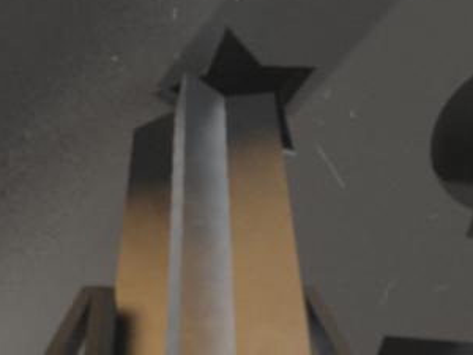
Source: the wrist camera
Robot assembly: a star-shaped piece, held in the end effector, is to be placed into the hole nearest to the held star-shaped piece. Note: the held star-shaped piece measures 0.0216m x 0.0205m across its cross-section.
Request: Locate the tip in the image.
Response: x=210, y=129
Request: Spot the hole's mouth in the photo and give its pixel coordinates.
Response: x=238, y=104
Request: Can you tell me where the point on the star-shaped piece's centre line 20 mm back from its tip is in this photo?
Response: x=212, y=232
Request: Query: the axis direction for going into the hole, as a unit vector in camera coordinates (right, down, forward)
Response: [-0.05, -0.39, 0.92]
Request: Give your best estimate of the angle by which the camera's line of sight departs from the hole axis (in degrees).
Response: 33
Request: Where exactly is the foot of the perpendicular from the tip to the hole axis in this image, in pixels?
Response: x=241, y=122
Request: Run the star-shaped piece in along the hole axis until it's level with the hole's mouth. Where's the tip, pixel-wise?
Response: x=207, y=111
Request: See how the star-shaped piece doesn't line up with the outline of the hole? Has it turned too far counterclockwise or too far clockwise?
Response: counterclockwise
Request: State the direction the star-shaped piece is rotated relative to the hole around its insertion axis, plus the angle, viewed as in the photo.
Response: counterclockwise, 10°
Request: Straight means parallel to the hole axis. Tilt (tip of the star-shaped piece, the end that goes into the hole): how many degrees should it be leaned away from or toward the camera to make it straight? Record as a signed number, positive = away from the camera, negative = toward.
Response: 5°
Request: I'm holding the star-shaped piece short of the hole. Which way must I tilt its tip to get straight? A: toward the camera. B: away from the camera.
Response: B
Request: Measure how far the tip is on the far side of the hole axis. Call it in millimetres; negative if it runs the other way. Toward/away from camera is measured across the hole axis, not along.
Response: 0.3
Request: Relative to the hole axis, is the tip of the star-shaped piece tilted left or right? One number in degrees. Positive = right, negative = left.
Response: 4
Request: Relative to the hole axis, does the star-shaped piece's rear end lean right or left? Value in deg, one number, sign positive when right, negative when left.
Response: -4
